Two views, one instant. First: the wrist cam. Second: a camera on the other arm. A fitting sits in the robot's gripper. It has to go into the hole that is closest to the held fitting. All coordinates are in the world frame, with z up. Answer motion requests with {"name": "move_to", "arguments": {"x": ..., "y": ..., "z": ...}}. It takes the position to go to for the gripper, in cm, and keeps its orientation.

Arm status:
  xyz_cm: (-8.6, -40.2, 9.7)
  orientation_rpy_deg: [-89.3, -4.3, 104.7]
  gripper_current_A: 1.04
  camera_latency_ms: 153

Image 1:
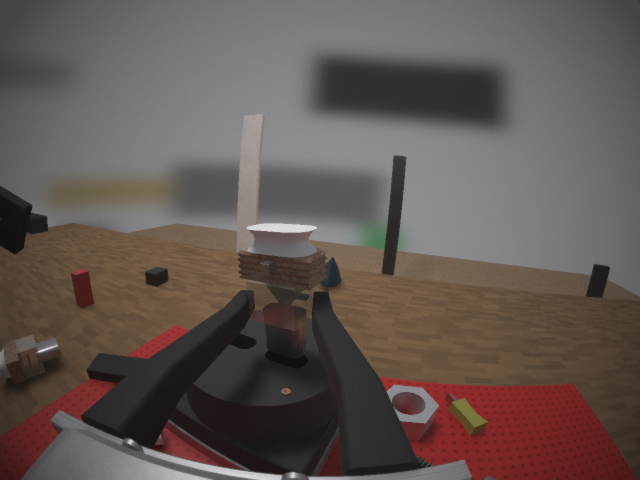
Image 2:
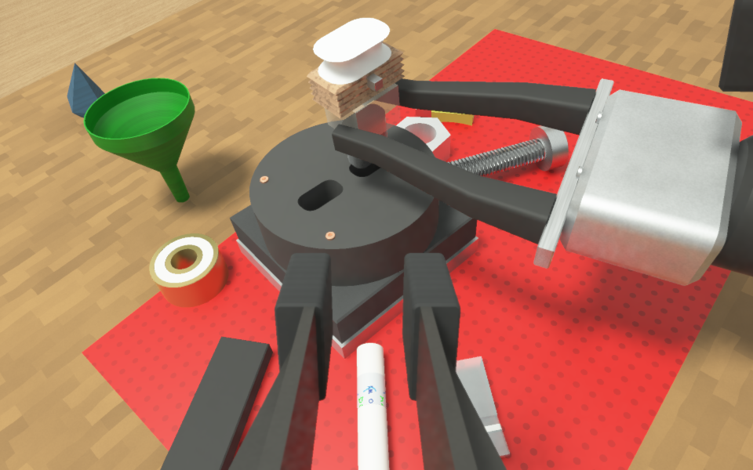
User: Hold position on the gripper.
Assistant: {"name": "move_to", "arguments": {"x": -8.6, "y": -40.2, "z": 9.7}}
